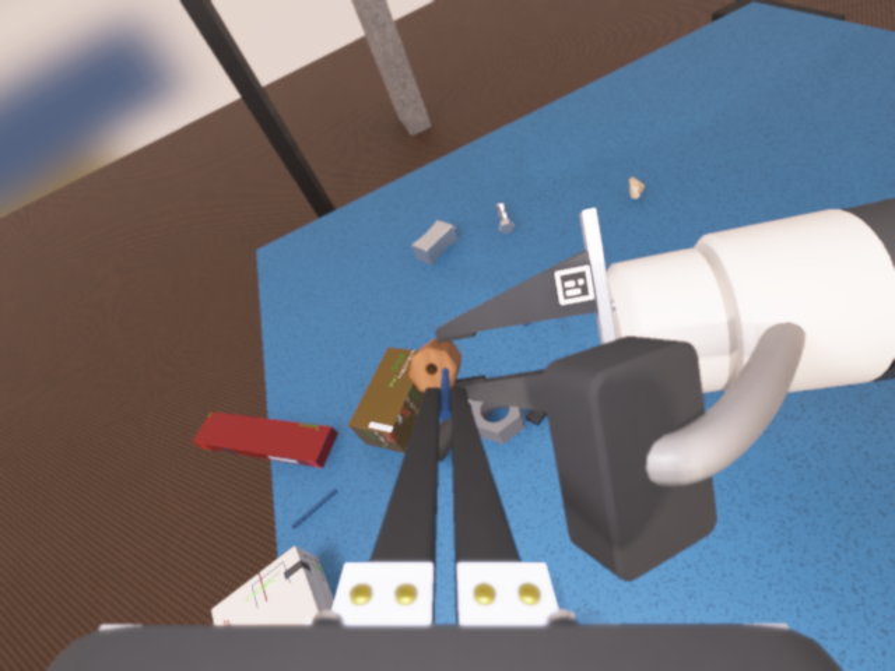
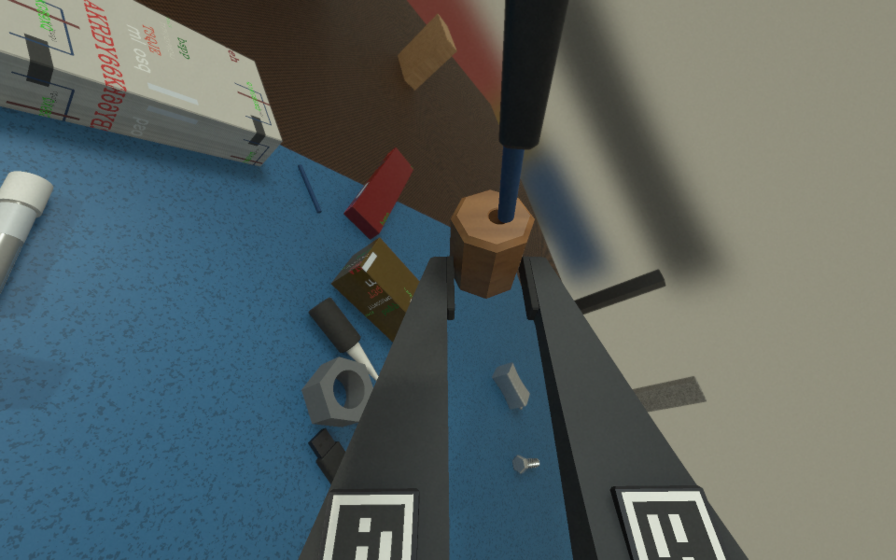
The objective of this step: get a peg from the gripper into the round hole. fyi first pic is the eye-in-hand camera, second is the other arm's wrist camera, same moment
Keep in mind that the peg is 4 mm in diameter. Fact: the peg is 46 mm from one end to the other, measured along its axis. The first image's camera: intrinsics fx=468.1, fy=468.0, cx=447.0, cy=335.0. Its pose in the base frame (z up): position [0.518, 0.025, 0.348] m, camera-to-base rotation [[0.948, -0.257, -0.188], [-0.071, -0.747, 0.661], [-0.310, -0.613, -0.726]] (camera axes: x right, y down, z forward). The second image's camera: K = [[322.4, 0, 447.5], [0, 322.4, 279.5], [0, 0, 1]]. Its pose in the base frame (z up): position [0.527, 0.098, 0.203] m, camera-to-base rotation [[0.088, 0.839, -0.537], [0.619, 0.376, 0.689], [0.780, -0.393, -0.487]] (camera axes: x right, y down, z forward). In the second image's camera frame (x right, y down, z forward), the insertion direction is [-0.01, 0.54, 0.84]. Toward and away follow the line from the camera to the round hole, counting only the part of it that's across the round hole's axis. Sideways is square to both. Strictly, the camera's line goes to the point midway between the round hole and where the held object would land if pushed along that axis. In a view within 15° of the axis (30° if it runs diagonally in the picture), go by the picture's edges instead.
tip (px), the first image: [445, 371]
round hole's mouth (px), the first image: [431, 369]
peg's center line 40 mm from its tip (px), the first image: [445, 408]
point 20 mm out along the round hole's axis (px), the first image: [423, 381]
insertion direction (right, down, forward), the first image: [0.14, -0.19, 0.97]
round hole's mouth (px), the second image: [498, 216]
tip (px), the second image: [505, 216]
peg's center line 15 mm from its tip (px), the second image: [511, 171]
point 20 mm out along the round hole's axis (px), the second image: [511, 154]
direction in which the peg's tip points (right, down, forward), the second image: [0.09, 0.43, 0.90]
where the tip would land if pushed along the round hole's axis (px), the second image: [500, 238]
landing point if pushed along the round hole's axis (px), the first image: [447, 367]

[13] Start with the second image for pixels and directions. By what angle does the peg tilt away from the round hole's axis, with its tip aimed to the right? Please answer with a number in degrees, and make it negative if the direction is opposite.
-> 4

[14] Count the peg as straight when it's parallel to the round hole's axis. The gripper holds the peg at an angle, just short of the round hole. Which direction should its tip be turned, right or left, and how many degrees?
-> Left, 4 degrees

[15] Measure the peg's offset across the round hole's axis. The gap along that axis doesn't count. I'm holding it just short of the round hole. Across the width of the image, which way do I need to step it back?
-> To the left.

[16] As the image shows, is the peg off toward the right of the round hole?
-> Yes

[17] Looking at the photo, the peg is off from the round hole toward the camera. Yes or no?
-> Yes

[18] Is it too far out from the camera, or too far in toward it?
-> Too far in toward the camera, 7.8 mm.

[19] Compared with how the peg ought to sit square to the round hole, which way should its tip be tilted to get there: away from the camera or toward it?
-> Toward it

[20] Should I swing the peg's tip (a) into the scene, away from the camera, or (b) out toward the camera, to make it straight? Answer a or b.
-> b
